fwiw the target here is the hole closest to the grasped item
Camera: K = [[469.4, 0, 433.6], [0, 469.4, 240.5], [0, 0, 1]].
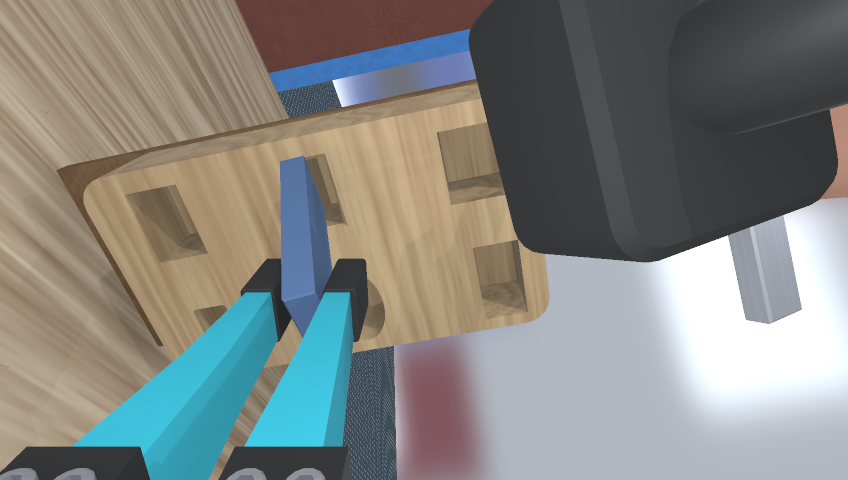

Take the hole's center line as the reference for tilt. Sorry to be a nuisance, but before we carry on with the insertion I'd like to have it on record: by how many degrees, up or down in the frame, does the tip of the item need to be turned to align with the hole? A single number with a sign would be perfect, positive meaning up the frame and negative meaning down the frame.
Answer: -15°
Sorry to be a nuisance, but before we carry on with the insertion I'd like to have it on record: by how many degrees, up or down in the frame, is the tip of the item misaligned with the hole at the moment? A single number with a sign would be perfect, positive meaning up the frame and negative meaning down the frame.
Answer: +15°
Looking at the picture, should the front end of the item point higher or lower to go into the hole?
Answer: lower
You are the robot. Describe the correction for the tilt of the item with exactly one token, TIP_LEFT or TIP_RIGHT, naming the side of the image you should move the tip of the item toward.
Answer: TIP_RIGHT
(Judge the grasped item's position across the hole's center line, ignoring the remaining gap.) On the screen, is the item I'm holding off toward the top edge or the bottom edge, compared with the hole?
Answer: top
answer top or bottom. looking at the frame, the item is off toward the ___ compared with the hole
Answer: top
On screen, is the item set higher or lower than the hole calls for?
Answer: higher
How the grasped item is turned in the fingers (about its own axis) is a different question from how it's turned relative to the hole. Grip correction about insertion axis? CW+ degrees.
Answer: +7°
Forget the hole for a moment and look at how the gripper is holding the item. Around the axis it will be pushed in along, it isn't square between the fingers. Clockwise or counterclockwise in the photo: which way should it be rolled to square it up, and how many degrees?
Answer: clockwise, 7 degrees
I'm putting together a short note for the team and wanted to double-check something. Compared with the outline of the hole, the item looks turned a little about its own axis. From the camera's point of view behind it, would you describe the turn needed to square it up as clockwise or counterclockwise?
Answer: Counterclockwise
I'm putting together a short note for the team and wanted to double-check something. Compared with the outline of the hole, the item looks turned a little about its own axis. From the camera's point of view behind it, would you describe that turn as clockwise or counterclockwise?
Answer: Clockwise
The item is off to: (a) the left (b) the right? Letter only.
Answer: a
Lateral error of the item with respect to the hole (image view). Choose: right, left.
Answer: Left
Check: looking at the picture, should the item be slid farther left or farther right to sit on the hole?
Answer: Farther right
